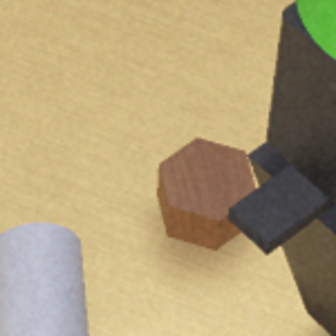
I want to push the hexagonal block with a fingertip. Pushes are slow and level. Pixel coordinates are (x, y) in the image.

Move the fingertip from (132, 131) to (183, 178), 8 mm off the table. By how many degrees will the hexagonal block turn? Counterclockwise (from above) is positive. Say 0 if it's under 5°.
0
